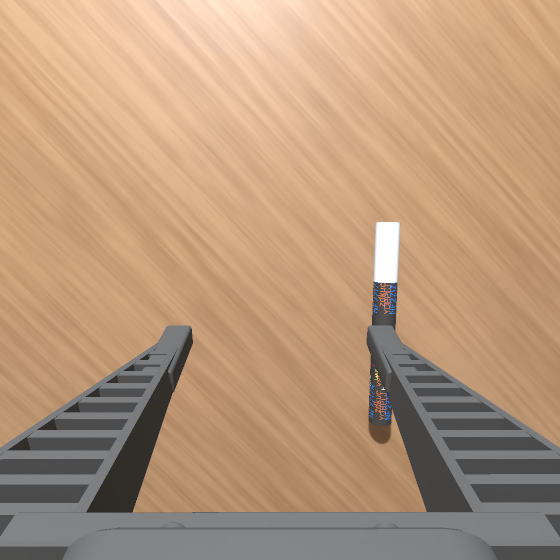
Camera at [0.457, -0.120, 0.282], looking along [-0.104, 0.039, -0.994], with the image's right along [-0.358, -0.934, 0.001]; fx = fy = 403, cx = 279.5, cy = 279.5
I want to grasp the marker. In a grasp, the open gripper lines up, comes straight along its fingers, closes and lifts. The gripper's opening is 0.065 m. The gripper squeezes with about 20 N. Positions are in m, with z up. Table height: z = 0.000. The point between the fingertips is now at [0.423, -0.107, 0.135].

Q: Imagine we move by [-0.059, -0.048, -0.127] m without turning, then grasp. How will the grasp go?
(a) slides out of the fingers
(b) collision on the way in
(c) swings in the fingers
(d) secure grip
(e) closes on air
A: d
